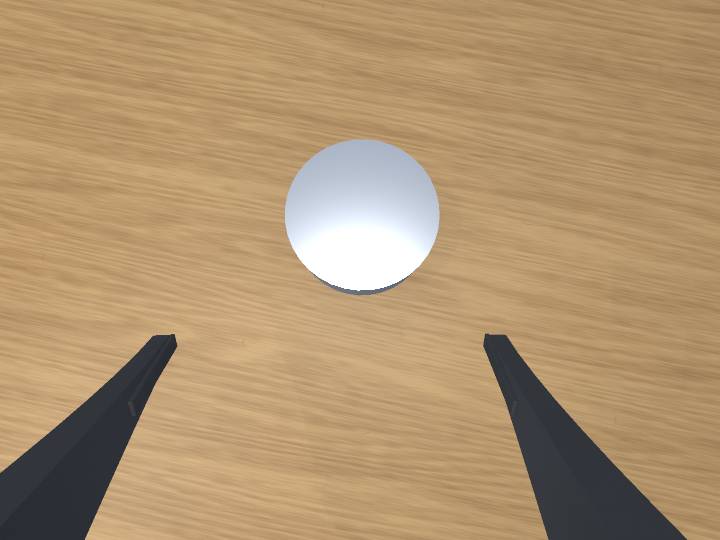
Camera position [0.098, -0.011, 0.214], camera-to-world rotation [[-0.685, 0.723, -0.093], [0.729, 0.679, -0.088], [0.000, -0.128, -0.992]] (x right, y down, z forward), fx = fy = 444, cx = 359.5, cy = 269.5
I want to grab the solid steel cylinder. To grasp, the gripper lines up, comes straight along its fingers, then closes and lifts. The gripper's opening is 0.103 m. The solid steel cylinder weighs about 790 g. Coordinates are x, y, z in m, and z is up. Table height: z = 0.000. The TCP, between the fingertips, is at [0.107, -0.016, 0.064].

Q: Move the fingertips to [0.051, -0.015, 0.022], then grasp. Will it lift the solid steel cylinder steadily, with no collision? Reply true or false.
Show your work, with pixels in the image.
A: Open fingertips: [311, 243] and [545, 243]
Their height above the table: 0.022 m
Way in: a finger hits the solid steel cylinder at [306, 258].
Answer: false

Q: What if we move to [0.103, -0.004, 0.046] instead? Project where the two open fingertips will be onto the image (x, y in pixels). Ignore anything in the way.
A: [226, 352] and [501, 351]

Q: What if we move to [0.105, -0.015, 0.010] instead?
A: [229, 333] and [455, 332]
